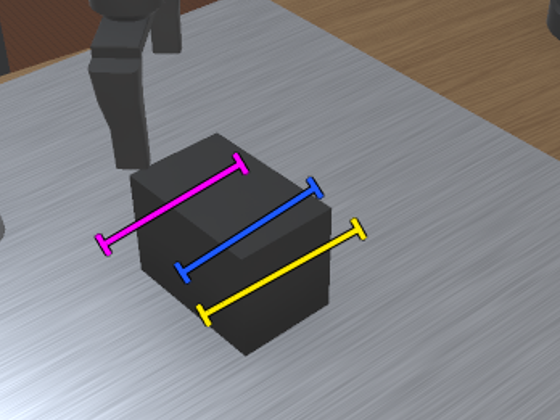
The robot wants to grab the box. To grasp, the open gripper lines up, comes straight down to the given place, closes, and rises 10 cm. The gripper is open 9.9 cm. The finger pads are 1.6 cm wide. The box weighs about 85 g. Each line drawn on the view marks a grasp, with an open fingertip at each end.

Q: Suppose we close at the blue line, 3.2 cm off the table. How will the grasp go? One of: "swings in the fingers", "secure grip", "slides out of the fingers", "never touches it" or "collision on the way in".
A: secure grip
